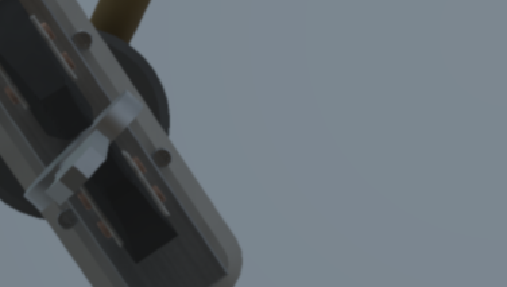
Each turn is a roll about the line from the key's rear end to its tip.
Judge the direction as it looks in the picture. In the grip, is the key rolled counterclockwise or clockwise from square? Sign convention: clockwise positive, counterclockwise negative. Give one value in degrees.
-14
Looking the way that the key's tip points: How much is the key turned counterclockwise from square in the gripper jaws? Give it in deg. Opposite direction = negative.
-14
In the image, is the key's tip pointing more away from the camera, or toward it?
Toward
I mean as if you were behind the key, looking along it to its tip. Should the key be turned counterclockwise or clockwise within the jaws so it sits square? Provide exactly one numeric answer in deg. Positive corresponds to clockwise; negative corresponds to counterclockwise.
-14
